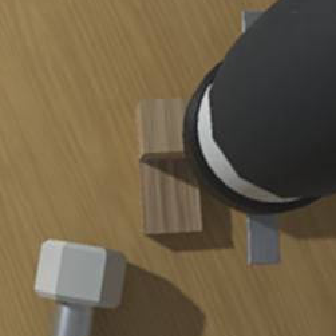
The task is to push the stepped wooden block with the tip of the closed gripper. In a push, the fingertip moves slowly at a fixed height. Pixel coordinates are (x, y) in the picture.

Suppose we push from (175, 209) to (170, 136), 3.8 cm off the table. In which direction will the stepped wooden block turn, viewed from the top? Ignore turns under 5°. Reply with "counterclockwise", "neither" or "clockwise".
neither
